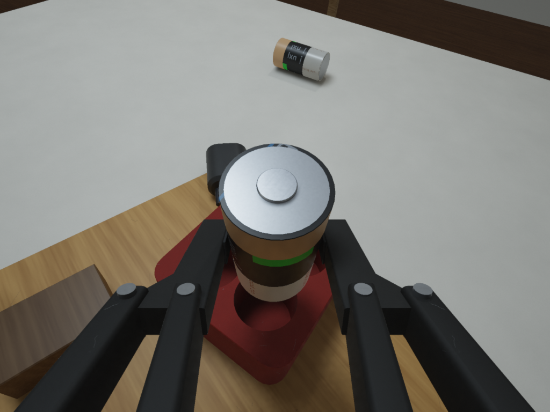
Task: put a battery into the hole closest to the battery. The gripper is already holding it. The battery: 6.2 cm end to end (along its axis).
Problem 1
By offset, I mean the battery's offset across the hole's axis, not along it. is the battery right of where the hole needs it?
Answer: yes

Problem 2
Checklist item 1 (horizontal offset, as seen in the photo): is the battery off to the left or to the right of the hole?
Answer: Right

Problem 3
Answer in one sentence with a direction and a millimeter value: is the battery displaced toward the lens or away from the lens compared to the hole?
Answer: It is displaced 1.0 mm away from the lens.

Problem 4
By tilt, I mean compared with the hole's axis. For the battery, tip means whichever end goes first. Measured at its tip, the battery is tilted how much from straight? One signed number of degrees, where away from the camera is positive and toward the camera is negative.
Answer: +9°

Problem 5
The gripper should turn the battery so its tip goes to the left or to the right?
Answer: So the tip goes to the left.

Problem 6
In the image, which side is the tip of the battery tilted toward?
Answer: Right
